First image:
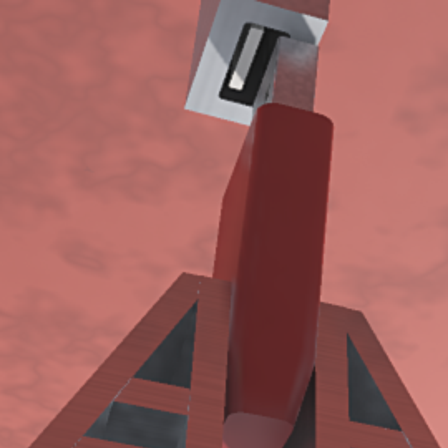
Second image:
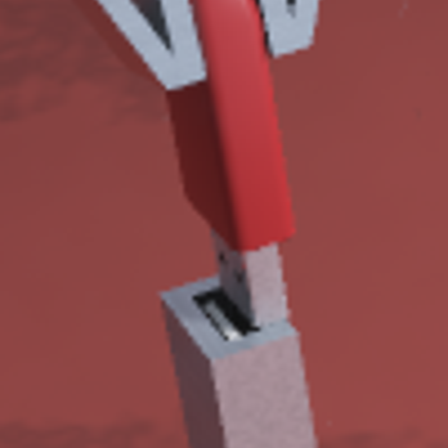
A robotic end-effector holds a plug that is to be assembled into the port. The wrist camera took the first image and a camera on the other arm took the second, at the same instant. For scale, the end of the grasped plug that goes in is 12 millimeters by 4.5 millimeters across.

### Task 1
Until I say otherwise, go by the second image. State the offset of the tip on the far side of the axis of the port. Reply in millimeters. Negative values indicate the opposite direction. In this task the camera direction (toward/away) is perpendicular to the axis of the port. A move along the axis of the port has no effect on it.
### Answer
1.0
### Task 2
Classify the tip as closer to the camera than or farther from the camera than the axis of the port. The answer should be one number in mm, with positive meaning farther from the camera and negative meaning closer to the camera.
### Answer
1.0
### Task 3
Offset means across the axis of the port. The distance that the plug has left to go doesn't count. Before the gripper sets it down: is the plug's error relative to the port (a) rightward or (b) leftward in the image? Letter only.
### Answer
a
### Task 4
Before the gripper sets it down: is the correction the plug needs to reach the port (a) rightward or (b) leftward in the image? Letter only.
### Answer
b
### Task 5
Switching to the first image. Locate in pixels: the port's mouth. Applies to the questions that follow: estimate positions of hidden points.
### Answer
(253, 66)
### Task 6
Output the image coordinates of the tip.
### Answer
(285, 76)
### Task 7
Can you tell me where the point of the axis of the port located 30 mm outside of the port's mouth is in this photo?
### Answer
(225, 294)
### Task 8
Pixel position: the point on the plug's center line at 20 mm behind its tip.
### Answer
(269, 222)
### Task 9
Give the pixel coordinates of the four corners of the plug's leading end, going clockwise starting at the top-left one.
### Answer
(279, 33), (320, 44), (290, 116), (252, 106)
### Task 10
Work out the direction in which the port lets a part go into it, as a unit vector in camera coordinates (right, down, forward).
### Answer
[0.07, -0.87, 0.50]
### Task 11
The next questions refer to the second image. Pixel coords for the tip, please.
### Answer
(254, 302)
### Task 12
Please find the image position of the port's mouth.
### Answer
(227, 312)
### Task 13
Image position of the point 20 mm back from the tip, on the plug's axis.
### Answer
(229, 158)
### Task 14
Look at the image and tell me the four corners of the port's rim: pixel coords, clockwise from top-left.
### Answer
(190, 296), (228, 284), (264, 329), (225, 341)
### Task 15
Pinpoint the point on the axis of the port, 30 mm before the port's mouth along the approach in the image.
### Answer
(187, 92)
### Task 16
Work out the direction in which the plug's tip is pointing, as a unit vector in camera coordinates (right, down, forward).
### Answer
[0.14, 0.79, 0.59]
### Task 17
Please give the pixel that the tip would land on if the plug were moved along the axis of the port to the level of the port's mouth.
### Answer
(254, 303)
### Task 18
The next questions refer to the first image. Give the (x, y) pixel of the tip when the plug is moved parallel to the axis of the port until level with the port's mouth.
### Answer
(285, 75)
